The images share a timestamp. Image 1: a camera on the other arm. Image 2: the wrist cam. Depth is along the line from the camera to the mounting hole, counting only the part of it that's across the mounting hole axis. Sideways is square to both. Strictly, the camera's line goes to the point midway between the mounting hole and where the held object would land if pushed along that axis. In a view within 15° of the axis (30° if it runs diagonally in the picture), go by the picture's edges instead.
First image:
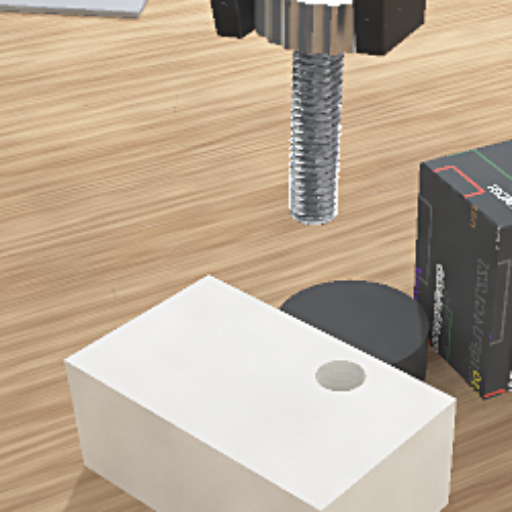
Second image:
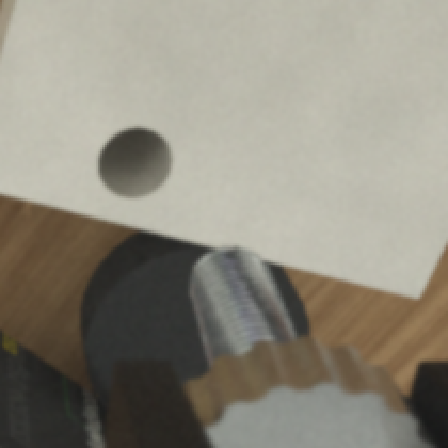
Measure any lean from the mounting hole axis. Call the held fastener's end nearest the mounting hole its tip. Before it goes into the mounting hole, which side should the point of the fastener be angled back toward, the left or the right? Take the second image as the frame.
It should be angled back toward the left.

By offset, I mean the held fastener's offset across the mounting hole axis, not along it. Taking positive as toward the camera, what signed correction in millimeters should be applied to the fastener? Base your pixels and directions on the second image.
+8.2 mm
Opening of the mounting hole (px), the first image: [340, 375]
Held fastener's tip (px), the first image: [312, 214]
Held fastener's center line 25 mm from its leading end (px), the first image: [315, 120]
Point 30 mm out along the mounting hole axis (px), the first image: [340, 281]
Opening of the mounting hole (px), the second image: [134, 163]
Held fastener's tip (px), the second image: [229, 280]
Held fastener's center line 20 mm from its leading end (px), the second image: [249, 339]
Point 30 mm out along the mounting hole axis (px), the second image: [155, 219]
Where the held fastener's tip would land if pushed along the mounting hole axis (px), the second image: [185, 186]
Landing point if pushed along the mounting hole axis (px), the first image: [315, 357]
